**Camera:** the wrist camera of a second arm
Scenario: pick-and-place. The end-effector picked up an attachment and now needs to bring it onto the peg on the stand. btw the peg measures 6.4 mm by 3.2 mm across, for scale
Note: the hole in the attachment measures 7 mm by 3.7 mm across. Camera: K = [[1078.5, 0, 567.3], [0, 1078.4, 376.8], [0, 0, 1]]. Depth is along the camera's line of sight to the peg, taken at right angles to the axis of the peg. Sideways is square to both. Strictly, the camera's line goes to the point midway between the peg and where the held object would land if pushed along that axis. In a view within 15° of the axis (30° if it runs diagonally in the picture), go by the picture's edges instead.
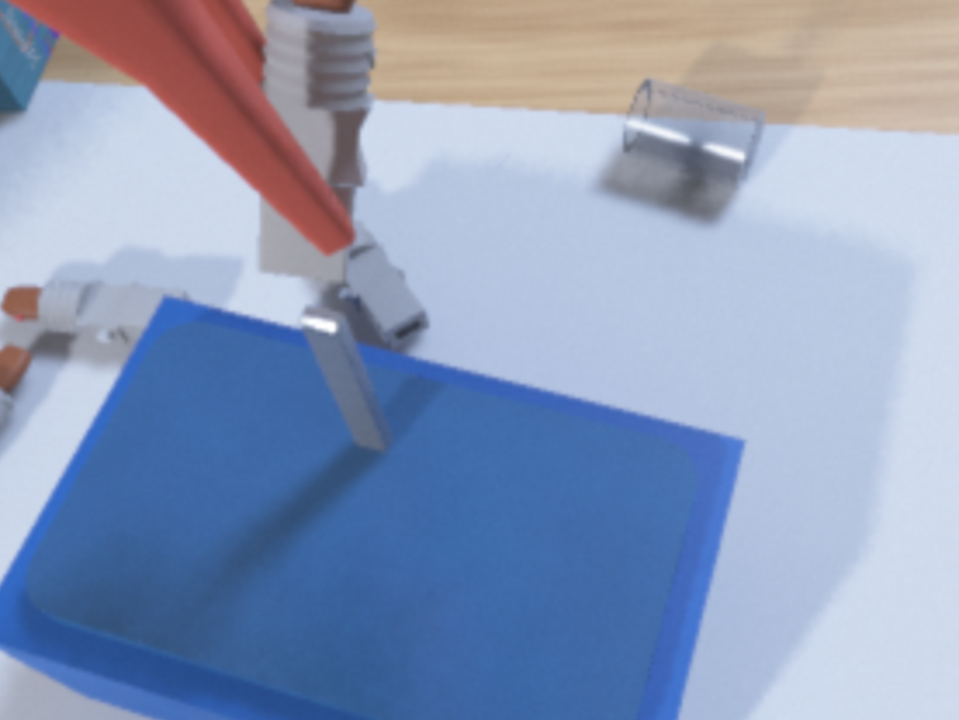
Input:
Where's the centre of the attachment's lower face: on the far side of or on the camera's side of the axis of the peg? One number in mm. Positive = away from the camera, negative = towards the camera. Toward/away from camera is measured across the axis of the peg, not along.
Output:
-1.1
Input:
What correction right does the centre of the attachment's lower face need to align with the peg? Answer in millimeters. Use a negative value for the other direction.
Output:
-0.7
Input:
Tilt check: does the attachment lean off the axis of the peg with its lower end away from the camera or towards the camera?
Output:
towards
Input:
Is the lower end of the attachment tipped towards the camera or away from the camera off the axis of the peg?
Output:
towards
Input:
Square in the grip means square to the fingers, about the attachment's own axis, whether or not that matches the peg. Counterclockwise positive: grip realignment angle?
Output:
+25°
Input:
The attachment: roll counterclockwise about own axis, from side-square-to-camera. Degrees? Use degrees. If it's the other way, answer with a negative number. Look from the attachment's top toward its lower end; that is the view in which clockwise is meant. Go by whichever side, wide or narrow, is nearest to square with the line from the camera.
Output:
-5
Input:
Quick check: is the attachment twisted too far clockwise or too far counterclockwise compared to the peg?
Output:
counterclockwise
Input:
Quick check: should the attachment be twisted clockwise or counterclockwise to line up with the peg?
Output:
clockwise
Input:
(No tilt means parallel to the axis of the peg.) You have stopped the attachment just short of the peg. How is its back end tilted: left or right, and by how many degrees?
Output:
Right, 24°
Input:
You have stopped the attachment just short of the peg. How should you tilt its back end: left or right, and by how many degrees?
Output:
Left, 24°
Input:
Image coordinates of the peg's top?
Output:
[320, 315]
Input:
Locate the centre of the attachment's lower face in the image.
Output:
[304, 265]
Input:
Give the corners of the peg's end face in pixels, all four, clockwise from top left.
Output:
[306, 305], [339, 313], [334, 325], [301, 317]
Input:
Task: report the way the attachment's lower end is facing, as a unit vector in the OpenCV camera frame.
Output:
[-0.18, 0.85, 0.50]
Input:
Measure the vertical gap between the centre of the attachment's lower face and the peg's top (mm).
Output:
14.0
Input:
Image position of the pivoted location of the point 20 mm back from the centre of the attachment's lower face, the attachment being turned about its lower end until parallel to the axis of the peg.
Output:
[264, 170]
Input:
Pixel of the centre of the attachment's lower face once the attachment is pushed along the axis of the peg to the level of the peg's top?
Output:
[327, 319]
